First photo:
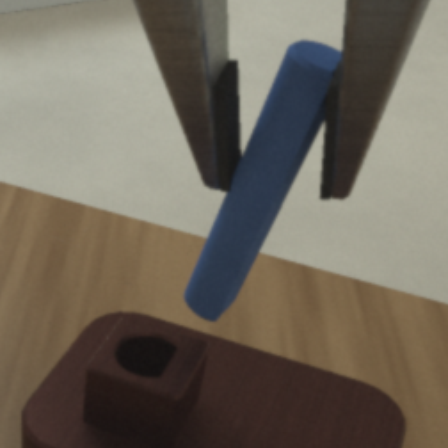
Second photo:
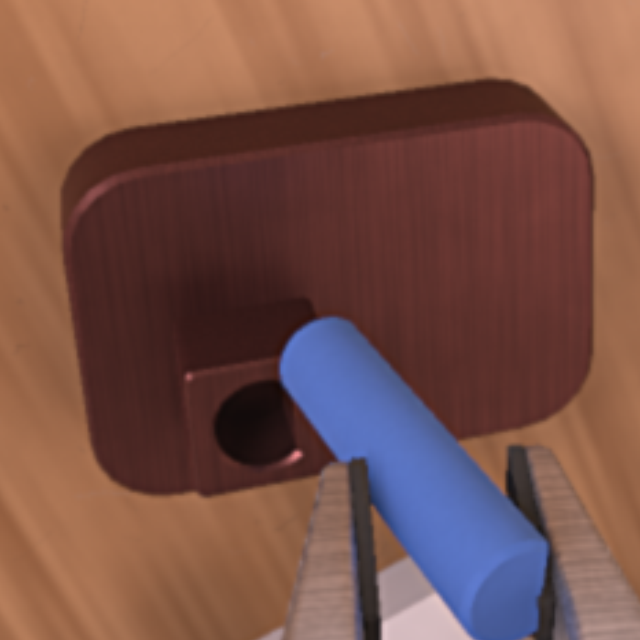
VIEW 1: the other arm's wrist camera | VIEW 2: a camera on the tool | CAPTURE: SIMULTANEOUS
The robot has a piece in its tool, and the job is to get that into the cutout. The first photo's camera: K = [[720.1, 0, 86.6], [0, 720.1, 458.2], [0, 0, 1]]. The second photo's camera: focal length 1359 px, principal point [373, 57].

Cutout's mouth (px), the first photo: [149, 354]
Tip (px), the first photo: [210, 305]
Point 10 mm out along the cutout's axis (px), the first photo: [157, 299]
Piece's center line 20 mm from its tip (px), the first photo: [263, 191]
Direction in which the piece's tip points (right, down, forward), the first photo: [-0.23, 0.61, 0.76]
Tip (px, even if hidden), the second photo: [321, 356]
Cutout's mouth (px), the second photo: [264, 426]
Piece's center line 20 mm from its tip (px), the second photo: [412, 468]
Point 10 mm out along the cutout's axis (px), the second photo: [281, 485]
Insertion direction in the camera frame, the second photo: [-0.24, -0.33, 0.92]
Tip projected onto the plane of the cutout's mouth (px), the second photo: [311, 332]
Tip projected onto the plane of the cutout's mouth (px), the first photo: [205, 329]

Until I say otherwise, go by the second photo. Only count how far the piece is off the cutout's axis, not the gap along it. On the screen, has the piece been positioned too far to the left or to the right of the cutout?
It has been positioned too far to the right.

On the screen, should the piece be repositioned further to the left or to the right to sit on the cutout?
It should be repositioned further to the left.

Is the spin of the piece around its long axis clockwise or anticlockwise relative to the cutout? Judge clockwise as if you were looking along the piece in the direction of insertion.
Clockwise

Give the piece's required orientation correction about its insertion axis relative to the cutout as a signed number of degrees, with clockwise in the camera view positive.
-8°

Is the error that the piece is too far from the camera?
No

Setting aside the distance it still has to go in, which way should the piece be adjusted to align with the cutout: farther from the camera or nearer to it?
Farther
